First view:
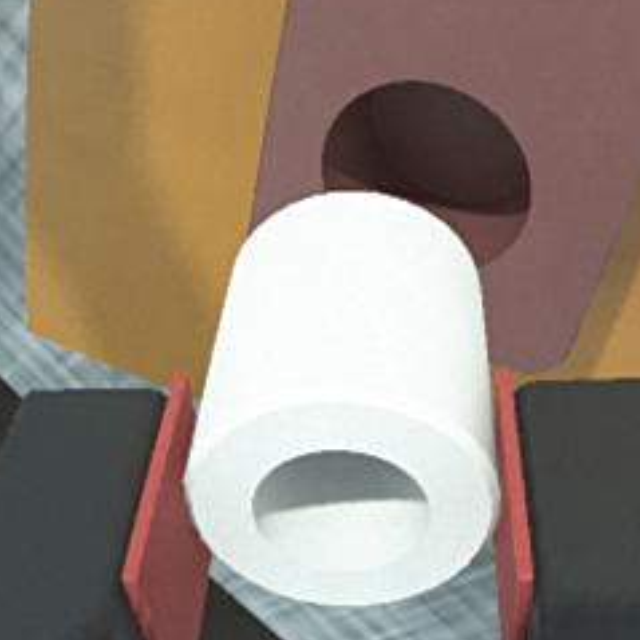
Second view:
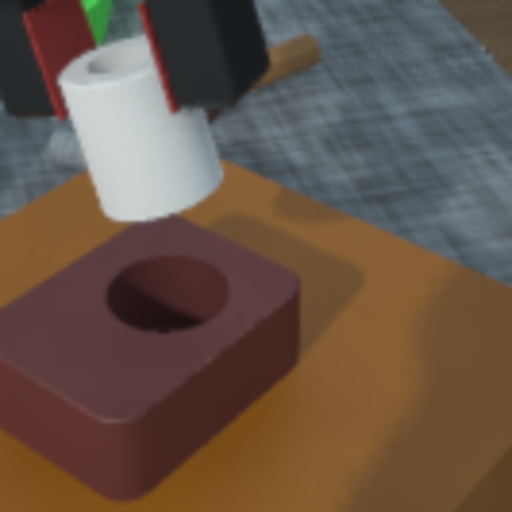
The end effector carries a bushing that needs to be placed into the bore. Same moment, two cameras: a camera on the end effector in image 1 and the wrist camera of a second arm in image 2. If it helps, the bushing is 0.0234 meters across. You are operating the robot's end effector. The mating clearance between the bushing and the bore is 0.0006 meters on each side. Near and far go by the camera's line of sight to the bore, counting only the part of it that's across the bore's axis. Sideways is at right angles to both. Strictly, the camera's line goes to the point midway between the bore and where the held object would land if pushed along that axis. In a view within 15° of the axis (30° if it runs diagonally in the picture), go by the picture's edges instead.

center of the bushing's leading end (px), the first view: [355, 302]
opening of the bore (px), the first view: [423, 182]
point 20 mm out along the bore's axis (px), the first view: [368, 276]
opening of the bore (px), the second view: [167, 292]
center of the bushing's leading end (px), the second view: [162, 189]
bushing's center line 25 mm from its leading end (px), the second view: [123, 67]
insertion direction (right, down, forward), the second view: [-0.01, 0.85, 0.53]
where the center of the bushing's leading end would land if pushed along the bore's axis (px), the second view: [168, 291]
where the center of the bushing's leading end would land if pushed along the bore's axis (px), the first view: [424, 184]
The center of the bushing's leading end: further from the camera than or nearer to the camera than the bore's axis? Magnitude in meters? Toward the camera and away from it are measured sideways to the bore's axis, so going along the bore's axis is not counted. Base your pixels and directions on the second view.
further, 0.0003 m
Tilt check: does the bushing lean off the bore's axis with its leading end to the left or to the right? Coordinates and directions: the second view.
right
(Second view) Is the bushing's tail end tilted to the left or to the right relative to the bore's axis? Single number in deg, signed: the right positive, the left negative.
-13
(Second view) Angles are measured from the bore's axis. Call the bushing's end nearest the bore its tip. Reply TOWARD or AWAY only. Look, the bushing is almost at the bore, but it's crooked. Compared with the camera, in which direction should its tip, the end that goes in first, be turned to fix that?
AWAY
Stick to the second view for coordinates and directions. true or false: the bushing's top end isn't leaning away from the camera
false
